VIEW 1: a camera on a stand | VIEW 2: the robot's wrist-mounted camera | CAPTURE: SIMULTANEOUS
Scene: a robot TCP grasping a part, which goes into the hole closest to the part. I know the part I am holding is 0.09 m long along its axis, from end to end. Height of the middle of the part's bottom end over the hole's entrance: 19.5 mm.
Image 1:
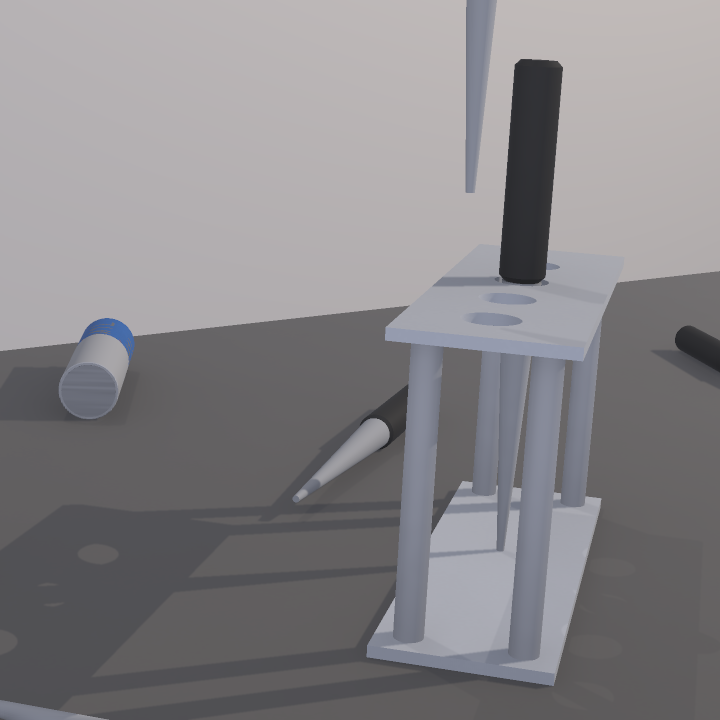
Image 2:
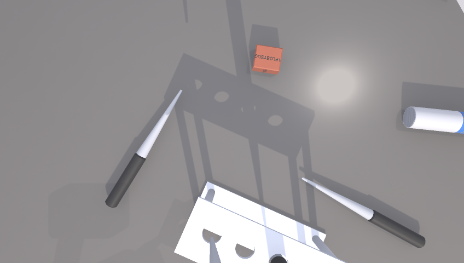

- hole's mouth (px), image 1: [491, 319]
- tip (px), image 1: [470, 192]
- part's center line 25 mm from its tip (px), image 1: [480, 27]
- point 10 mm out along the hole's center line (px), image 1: [495, 256]
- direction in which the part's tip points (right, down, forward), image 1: [-0.05, 0.99, 0.11]
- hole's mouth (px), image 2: [211, 234]
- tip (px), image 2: [211, 238]
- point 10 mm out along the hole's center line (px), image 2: [210, 241]
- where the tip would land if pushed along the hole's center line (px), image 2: [214, 224]
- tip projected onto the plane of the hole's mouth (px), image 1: [461, 317]
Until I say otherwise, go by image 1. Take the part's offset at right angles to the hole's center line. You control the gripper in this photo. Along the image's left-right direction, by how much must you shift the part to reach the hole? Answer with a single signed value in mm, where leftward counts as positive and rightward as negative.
-5 mm
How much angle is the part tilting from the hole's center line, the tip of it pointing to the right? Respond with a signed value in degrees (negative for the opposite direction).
1
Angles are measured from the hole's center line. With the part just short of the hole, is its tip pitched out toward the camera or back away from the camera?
Out toward the camera
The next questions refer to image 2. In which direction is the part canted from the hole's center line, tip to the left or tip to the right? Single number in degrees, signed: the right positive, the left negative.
-7
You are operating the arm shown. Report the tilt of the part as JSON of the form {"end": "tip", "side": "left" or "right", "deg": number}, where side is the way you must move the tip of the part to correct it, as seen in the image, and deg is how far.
{"end": "tip", "side": "right", "deg": 7}
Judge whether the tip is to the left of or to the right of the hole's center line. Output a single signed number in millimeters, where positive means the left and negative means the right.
0
